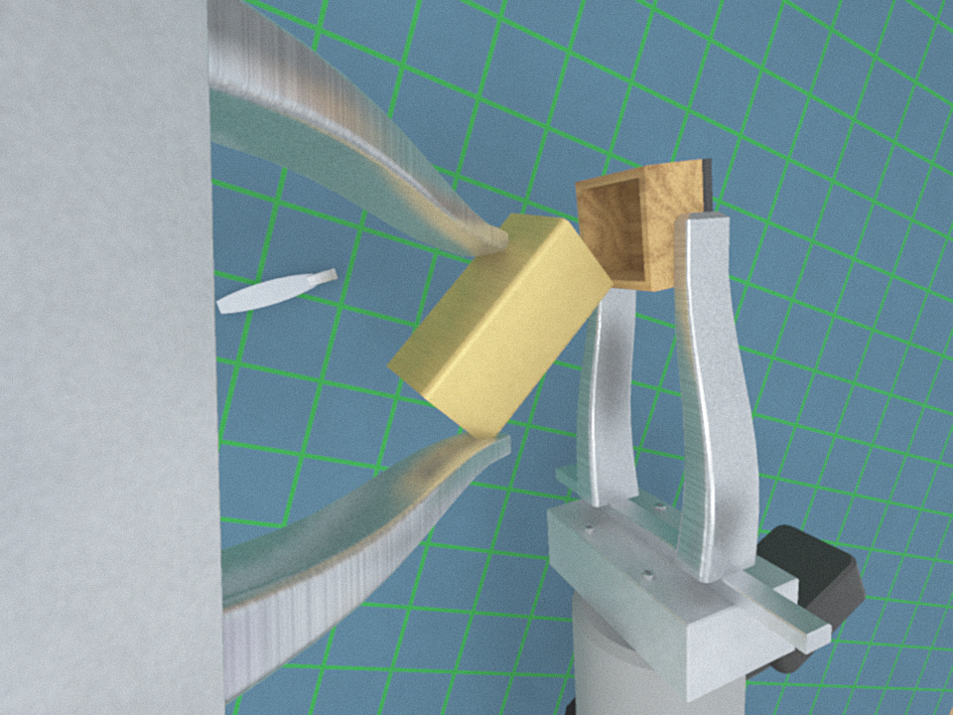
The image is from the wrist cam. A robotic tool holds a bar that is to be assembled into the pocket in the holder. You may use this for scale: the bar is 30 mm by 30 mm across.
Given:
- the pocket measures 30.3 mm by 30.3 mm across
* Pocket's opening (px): [610, 233]
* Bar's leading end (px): [560, 248]
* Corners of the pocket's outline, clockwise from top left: [579, 190], [638, 177], [645, 281], [587, 278]
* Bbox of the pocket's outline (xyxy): [579, 177, 645, 281]
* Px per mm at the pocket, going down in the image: 3.2
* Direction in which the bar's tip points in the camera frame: [0.62, -0.78, 0.11]
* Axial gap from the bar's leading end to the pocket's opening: 16.8 mm
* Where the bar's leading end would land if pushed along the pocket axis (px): [604, 241]
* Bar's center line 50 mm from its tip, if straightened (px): [411, 274]
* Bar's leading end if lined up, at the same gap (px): [566, 240]

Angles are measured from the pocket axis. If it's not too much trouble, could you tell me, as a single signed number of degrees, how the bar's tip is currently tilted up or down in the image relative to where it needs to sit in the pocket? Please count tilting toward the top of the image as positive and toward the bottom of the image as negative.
+39°

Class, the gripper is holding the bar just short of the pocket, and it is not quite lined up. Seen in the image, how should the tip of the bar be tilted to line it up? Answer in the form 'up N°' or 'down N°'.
down 39°

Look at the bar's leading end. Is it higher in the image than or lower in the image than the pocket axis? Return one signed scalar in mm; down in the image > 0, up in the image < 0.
+2.2

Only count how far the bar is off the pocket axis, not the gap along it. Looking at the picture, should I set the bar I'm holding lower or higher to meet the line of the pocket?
higher

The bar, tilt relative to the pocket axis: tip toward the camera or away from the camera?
Toward

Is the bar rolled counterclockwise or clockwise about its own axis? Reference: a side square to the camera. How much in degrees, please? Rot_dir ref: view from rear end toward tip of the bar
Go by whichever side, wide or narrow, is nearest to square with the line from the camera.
Clockwise, 34 deg

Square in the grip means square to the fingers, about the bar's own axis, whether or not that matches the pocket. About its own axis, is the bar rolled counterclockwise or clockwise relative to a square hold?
Clockwise

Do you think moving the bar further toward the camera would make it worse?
No

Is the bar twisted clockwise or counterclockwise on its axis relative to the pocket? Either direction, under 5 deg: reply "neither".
Clockwise

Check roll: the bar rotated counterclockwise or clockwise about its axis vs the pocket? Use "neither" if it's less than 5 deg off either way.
Clockwise
